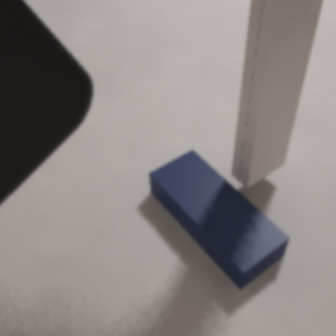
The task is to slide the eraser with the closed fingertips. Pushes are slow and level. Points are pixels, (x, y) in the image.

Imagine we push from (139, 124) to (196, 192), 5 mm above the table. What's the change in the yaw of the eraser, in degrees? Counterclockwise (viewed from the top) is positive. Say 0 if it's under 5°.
0
